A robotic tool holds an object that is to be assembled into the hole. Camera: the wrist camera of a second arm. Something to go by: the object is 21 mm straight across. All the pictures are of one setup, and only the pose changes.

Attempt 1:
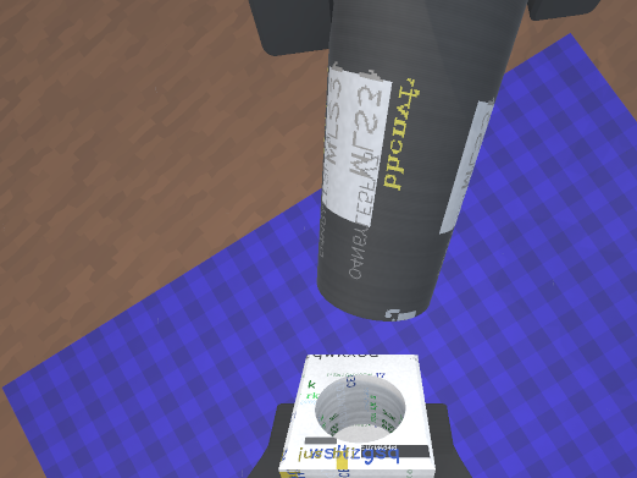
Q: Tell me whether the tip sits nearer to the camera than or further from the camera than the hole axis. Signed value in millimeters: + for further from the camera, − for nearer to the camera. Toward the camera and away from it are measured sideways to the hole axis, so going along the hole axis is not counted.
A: 0.5
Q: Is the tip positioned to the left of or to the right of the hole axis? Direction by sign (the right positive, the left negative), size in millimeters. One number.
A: 3.4
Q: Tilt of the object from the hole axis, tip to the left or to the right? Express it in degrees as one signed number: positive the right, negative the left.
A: -9

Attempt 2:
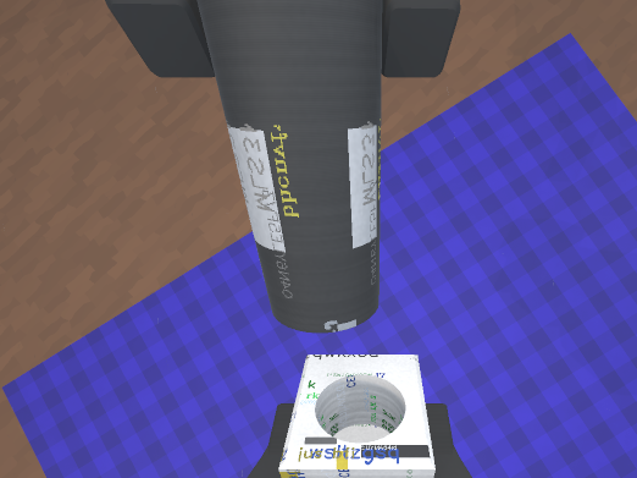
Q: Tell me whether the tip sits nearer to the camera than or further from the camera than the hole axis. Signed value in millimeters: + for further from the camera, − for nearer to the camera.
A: 3.7
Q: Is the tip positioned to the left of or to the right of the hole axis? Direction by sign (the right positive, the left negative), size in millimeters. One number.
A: -5.7
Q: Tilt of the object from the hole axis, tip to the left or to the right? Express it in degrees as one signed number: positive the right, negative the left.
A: 0

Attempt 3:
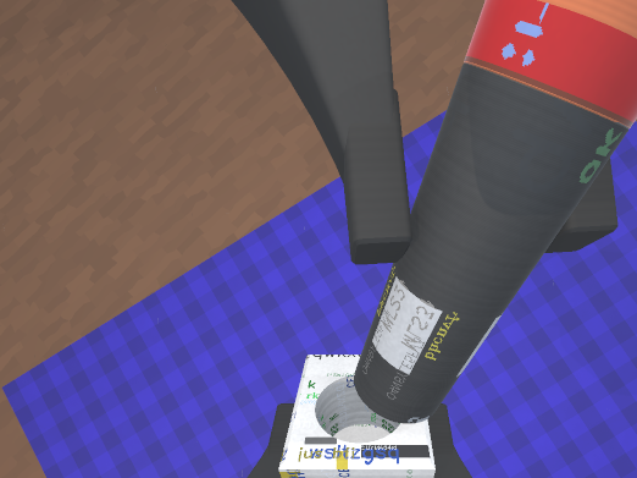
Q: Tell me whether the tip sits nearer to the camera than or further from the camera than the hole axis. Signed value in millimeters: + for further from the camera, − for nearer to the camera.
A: 0.8
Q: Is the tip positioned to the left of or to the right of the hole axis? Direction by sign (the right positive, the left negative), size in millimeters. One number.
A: 8.7
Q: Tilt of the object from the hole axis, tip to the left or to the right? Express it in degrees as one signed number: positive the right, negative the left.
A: -16

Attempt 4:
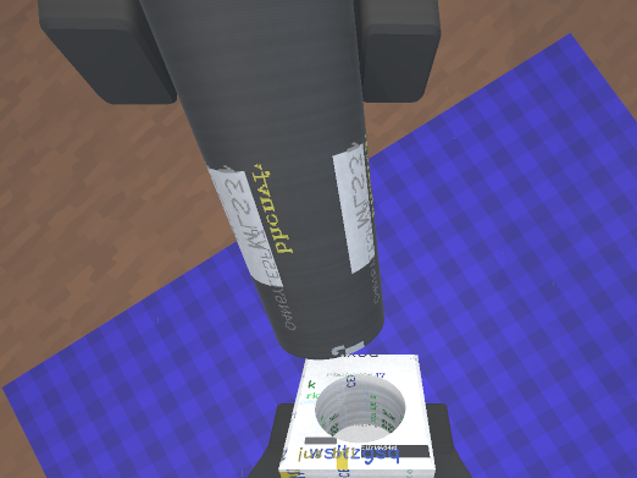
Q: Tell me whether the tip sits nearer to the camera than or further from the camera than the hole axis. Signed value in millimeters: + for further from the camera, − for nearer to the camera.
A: -0.5
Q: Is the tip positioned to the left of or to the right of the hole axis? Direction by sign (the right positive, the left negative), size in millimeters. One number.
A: -5.1
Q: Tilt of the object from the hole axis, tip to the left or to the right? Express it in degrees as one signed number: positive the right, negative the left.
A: 6

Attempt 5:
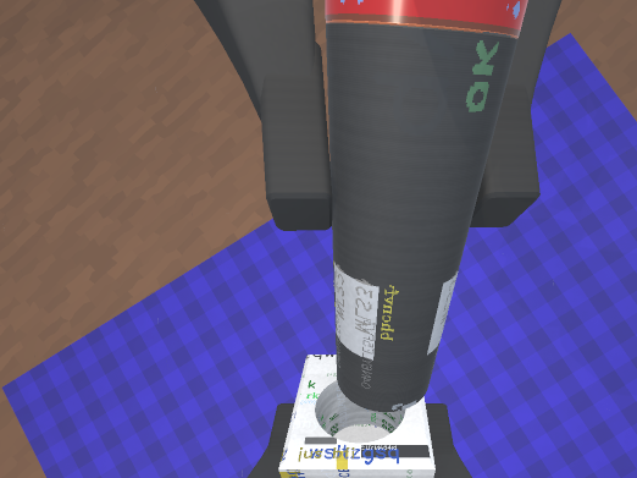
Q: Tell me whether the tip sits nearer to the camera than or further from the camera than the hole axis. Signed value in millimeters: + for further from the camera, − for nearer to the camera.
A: 0.6
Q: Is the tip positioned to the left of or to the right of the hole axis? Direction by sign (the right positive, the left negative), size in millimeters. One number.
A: 5.4
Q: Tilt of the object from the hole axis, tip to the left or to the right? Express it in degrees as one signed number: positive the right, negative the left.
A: -3

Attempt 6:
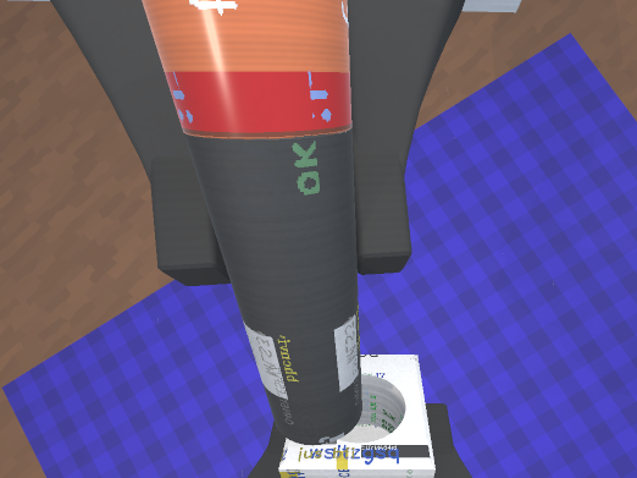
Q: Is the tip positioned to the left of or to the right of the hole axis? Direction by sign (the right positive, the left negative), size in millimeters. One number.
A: -10.1
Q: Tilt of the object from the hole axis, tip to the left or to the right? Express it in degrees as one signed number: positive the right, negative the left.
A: 0

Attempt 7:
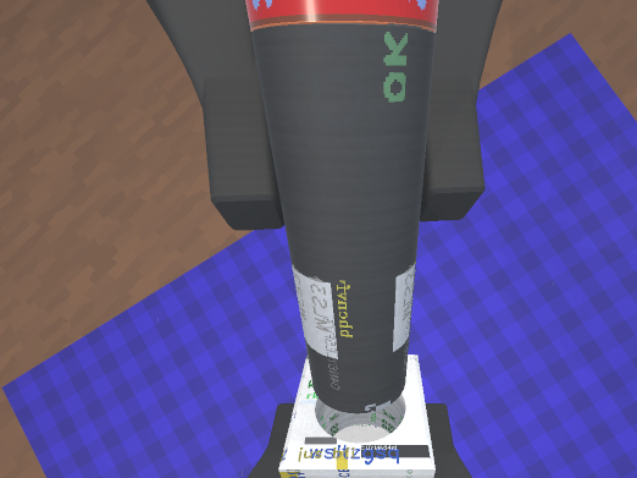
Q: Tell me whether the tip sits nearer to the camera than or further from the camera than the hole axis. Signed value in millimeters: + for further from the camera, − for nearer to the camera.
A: 0.0
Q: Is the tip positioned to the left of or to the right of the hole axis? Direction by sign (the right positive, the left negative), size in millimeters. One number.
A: 0.0
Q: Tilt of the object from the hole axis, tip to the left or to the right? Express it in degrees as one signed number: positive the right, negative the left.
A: 0

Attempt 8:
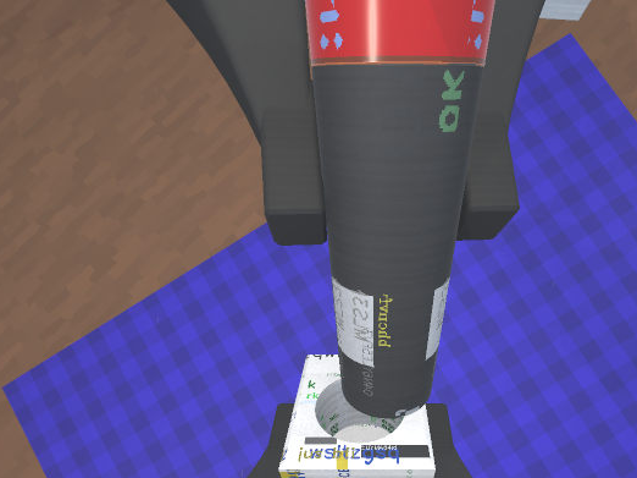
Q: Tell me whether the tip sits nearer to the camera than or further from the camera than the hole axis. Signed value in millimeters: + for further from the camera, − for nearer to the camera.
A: 0.9
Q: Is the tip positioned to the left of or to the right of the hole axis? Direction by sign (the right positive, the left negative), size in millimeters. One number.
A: 6.3
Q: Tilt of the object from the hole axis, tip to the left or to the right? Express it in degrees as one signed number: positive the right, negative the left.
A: 0
